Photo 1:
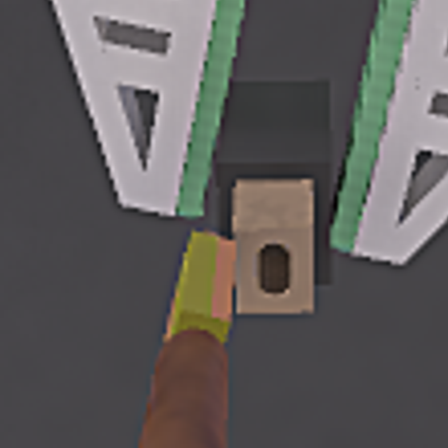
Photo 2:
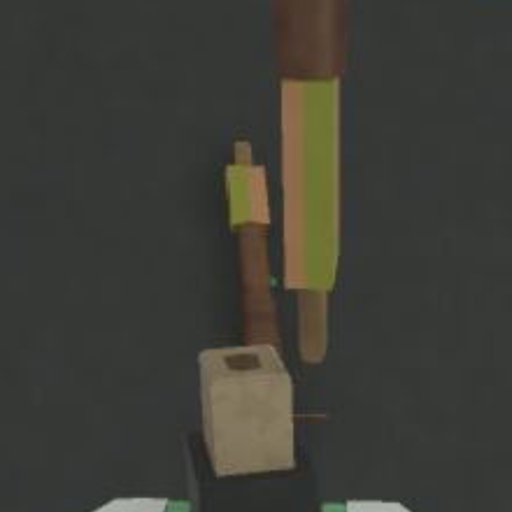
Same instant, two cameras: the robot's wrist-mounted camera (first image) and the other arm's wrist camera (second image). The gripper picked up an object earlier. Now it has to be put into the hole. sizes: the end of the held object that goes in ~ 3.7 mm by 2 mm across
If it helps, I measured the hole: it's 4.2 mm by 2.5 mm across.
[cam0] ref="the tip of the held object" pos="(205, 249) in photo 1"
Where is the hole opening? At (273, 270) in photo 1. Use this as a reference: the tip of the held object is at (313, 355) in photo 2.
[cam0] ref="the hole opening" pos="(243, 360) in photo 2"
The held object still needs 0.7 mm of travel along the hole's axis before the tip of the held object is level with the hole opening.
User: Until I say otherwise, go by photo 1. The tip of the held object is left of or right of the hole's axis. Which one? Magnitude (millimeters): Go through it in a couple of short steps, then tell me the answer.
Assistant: Leading end at (205, 249), hole at (273, 270)
Gap along the axis ≈ 0.7 mm
Pushed straight in, it lands at (205, 245)
Its miss has a component of 69.4 px left
Scale that way ≈ 13.43 px/mm
Offset = 69.4 / 13.43 = 5.2 mm
=> Left, 5.2 mm
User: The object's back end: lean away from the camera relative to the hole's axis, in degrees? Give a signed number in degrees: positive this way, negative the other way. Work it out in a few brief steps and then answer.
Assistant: Leading end at (205, 249)
20 mm back along its center line: (192, 366)
If it were straight, that would be at (192, 389)
The difference has a component of 22.4 px toward the camera
At about 13.29 px/mm, that's 22.4 / 13.29 = 1.7 mm
Its back end leans asin(1.7 / 20) = 5° that way, so its leading end points away from the camera
=> -5
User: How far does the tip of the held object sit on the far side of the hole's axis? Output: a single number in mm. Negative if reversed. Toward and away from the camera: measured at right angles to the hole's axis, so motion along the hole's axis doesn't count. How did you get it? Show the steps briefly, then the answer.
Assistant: Photo 1: leading end at (205, 249), hole at (273, 270)
Photo 2: leading end at (313, 355), hole at (243, 360)
Let g be the gap along the axis, d the offset away from photo 1's camera, and s the offset to the right in photo 1
s ≈ -5.2 mm
In photo 1 it looks -1.4 mm out along the axis: 0.46 g + 0.89 d + 0.04 s = -1.4
In photo 2 it looks 0.2 mm out along the axis: 0.95 g + 0.32 d - 0.01 s = 0.2
Solving: g = 0.7 mm, d = -1.7 mm
=> -1.7
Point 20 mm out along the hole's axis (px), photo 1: (269, 410)
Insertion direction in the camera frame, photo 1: [0.00, -0.57, 0.82]
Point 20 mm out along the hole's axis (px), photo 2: (229, 83)
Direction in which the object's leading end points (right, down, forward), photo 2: [0.00, 0.89, 0.46]
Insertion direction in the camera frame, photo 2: [0.01, 0.92, 0.38]
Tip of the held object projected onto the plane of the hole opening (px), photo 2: (313, 364)
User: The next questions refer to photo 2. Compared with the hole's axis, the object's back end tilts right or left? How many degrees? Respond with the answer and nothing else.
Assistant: Right, 1°
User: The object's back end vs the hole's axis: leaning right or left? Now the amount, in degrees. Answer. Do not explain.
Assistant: Right, 1°
